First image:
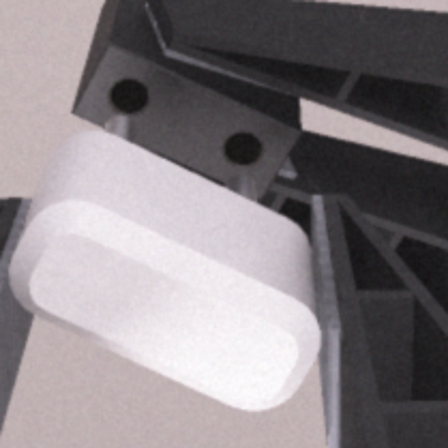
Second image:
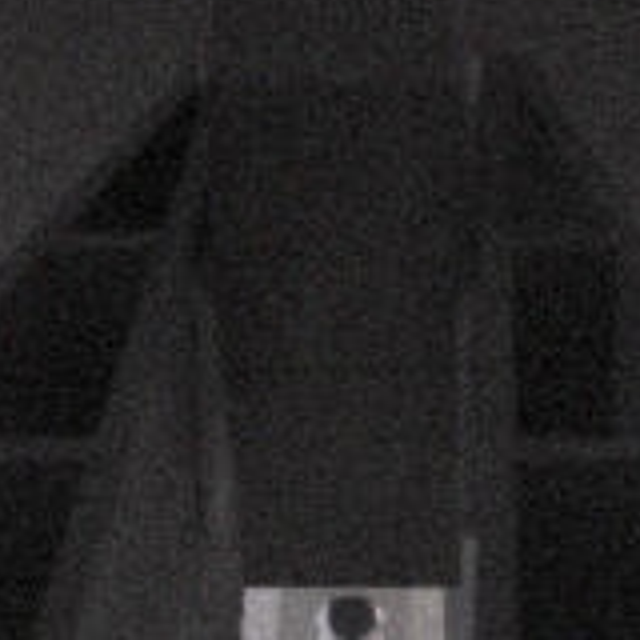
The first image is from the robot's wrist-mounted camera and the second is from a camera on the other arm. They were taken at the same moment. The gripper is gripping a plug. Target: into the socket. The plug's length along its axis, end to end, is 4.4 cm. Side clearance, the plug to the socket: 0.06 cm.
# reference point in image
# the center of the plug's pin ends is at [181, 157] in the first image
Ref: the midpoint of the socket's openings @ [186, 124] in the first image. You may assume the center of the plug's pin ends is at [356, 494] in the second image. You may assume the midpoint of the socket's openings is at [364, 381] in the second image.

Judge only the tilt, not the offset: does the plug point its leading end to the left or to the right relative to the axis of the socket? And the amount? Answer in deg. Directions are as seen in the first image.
0°

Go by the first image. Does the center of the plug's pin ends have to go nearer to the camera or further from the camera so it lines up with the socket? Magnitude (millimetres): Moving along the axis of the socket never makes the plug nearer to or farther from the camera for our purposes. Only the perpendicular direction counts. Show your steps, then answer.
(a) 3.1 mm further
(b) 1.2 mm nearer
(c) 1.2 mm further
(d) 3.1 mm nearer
The first image: leading end at [181, 157], socket at [186, 124]
The second image: leading end at [356, 494], socket at [364, 381]
Let g be the gap along the axis, d the offset away from the first image's camera, and s the offset to the right in the first image
s ≈ -0.2 mm
In the first image it looks 4.7 mm out along the axis: 0.46 g + 0.89 d = 4.7
In the second image it looks 7.5 mm out along the axis: 0.64 g + 0.33 d + 0.69 s = 7.5
Solving: g = 12.6 mm, d = -1.2 mm
Answer: c

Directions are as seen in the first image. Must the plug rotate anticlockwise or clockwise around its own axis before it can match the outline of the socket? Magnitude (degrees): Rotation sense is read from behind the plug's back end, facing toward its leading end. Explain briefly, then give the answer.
Across its leading end, its midline runs from [107, 121] to [254, 192]
Matched to the socket, that would run from [106, 122] to [254, 192]
So it's rolled about 1° clockwise
Answer: anticlockwise, 1°

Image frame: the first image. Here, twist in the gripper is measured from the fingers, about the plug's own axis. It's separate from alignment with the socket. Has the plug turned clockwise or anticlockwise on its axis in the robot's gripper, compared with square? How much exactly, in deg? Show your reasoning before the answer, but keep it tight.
Across its leading end, its midline runs from [107, 121] to [254, 192]
Square in the fingers, that would run from [98, 158] to [263, 156]
So it's rolled about 28° clockwise
Answer: clockwise, 28°

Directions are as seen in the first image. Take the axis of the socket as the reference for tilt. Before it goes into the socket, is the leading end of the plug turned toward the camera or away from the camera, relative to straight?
away
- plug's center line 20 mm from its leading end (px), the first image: [174, 221]
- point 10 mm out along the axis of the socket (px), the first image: [183, 156]
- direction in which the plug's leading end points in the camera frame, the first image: [-0.01, -0.26, 0.97]
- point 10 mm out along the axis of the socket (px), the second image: [368, 478]
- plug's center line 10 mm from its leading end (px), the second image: [349, 581]
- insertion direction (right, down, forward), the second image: [0.00, -0.82, -0.57]
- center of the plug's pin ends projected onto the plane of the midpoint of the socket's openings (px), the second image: [350, 373]
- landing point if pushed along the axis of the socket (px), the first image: [185, 117]
